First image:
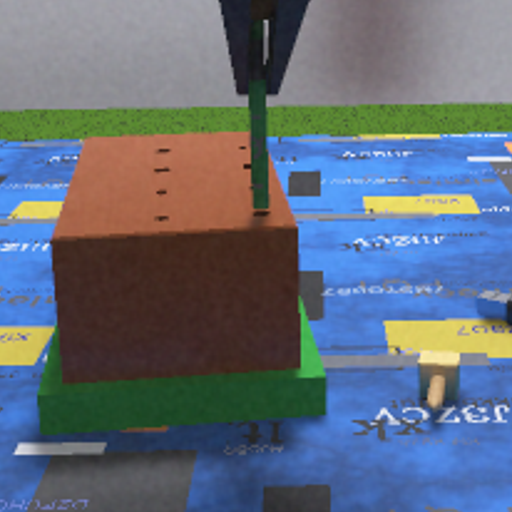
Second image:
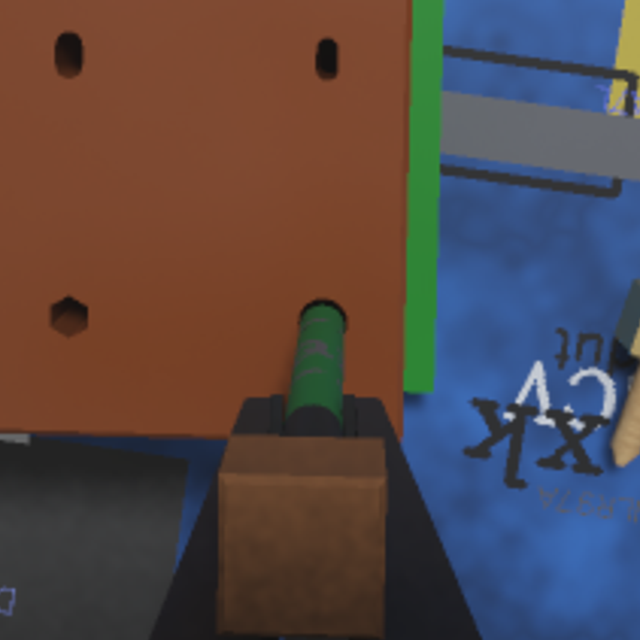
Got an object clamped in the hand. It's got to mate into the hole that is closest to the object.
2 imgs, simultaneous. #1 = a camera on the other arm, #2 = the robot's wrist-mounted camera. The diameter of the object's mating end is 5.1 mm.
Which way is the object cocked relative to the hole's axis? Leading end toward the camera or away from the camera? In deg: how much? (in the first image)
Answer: 0 degrees
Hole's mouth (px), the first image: (261, 213)
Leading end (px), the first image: (260, 208)
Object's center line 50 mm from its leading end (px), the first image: (255, 38)
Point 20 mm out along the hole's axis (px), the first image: (259, 147)
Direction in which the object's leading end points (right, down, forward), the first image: [0.01, 0.96, 0.29]
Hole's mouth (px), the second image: (322, 323)
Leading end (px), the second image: (322, 326)
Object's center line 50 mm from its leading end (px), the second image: (308, 481)
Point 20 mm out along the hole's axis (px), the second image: (318, 370)
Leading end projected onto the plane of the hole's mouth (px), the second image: (322, 323)
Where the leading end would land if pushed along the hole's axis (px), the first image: (261, 213)

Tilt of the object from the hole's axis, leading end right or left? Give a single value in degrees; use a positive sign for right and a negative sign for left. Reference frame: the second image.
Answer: 0

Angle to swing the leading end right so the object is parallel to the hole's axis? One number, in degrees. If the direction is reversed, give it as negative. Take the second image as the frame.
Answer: 0
